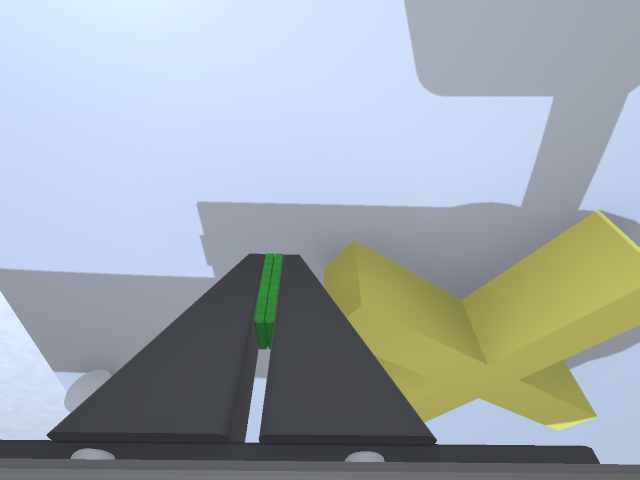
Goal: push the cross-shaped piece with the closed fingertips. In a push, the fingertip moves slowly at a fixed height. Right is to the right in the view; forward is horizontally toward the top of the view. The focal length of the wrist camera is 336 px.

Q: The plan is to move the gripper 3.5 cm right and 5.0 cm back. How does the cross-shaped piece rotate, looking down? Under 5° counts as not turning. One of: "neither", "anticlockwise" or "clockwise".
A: anticlockwise

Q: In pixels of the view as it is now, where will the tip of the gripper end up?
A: (383, 366)

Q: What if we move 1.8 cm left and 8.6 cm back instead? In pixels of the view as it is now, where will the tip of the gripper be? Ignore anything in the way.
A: (251, 409)

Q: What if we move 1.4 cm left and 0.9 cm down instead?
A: (230, 246)

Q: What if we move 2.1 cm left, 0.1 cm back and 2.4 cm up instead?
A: (166, 352)
